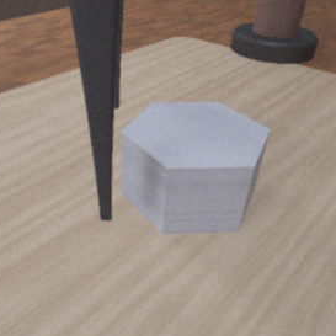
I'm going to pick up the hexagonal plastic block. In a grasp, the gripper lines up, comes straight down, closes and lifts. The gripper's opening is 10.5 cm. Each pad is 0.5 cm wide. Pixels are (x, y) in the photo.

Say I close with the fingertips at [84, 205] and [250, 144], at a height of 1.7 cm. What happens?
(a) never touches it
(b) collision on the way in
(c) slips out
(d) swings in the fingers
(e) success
e
